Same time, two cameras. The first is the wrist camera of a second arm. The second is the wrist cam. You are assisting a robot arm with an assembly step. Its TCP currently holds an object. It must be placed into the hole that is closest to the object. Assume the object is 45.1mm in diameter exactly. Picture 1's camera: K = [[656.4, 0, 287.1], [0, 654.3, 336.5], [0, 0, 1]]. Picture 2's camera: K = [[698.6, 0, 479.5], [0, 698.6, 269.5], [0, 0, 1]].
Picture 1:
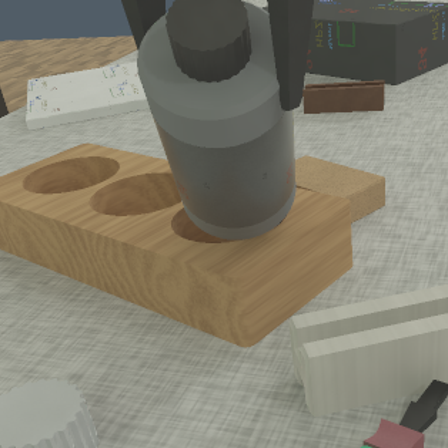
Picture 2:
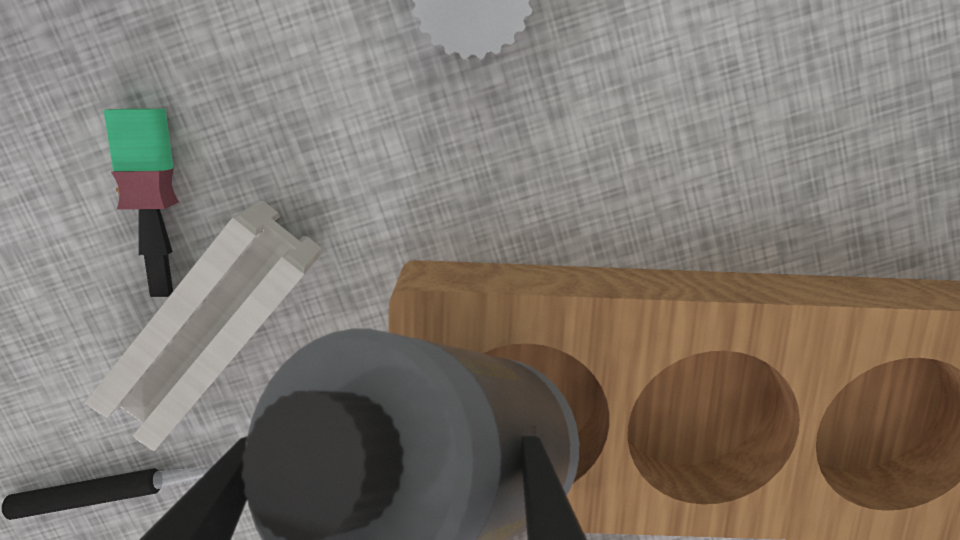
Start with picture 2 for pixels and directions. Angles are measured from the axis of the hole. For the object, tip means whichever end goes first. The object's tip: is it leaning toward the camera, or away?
away

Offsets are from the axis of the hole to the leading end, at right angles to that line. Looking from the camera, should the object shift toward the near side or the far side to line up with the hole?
Far side

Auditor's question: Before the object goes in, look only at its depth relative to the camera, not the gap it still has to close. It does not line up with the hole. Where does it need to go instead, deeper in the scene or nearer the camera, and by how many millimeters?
Deeper in the scene, 1.0 mm

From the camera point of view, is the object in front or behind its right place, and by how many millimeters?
In front, 1.0 mm

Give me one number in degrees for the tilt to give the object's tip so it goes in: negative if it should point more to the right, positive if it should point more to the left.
+19.3°

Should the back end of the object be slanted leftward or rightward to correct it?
It should be slanted rightward.

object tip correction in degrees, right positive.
-19.3

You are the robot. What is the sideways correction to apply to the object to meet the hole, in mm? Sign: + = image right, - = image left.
+7.5 mm
